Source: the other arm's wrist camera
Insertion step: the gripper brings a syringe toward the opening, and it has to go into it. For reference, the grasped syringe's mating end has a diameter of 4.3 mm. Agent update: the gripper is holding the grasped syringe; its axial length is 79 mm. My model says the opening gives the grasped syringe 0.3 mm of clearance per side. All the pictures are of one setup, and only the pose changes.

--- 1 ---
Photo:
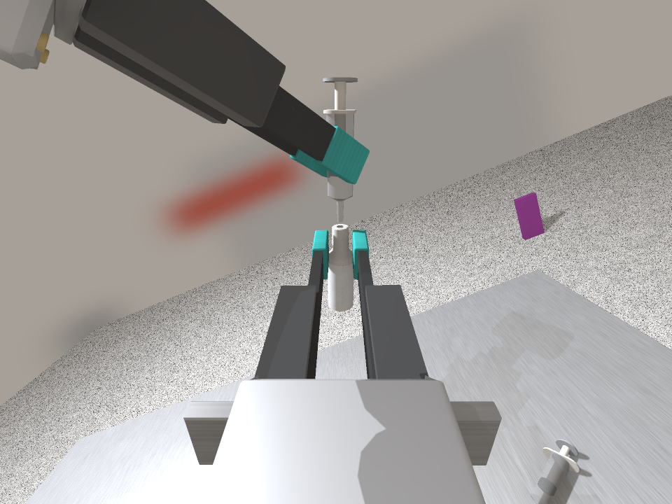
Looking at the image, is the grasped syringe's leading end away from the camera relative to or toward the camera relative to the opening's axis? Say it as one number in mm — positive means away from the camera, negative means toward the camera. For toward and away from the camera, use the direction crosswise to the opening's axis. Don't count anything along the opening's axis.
0
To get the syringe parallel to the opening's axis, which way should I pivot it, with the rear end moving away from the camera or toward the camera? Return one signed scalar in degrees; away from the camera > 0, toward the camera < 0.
0
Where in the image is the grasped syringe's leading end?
(340, 221)

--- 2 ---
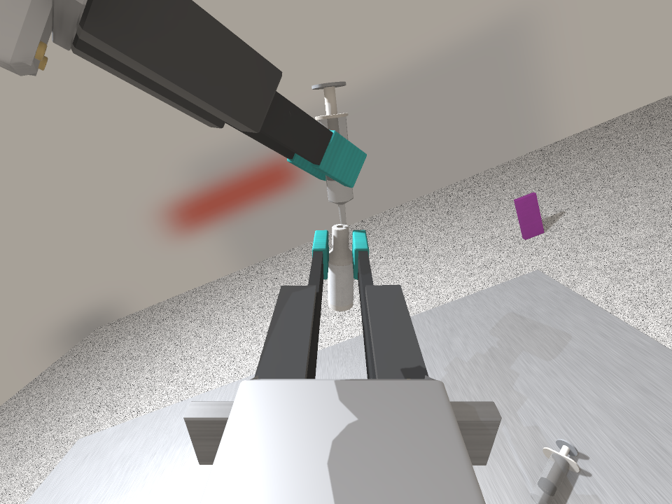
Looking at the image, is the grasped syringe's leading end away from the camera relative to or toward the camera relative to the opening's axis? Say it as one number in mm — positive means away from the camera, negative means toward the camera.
-1
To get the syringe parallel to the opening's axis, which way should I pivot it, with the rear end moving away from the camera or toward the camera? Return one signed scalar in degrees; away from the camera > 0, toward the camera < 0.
-1
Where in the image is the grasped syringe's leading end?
(343, 224)

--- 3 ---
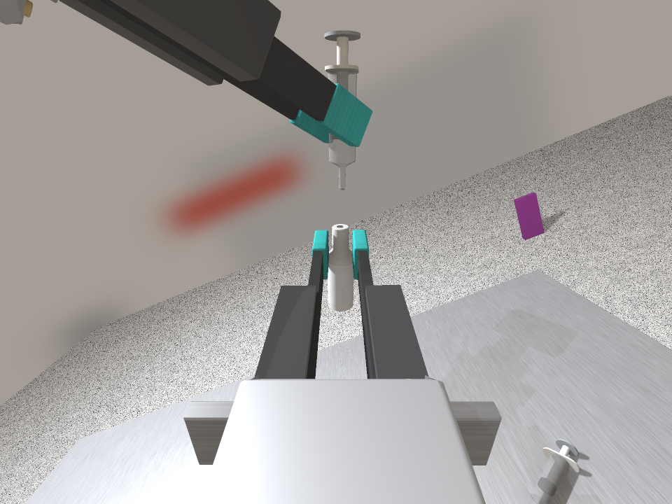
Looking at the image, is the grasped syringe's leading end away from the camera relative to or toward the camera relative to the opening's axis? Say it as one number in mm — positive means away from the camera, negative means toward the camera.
1
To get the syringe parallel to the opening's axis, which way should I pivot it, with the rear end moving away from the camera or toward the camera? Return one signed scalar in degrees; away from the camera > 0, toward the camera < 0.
-1
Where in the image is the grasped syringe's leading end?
(342, 189)

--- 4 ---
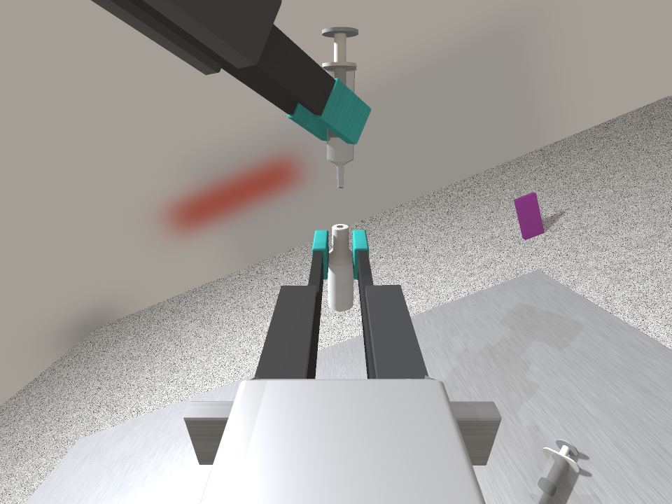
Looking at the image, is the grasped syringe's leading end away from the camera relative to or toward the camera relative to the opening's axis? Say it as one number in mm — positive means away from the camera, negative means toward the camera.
0
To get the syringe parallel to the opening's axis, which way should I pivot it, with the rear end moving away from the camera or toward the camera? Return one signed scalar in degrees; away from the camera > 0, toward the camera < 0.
0
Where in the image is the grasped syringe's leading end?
(340, 187)

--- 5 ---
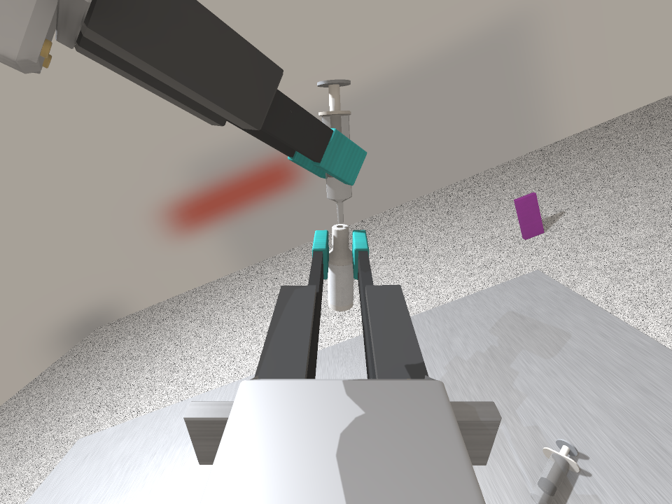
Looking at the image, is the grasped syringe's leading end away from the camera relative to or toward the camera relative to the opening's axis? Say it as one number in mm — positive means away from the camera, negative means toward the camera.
0
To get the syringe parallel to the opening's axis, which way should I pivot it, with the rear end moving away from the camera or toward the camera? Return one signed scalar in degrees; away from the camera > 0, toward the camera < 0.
-4
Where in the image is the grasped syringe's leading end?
(340, 222)

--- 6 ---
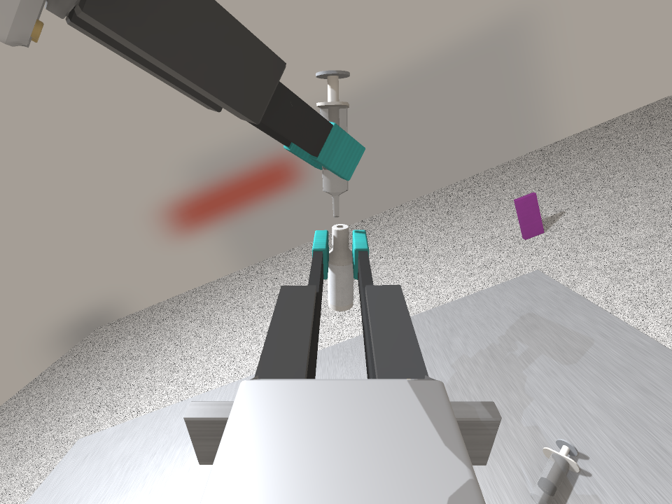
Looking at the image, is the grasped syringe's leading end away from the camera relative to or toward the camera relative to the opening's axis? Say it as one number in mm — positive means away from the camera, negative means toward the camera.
-1
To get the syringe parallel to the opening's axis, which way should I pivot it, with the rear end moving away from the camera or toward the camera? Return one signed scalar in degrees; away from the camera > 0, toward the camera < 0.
-4
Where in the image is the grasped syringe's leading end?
(336, 216)
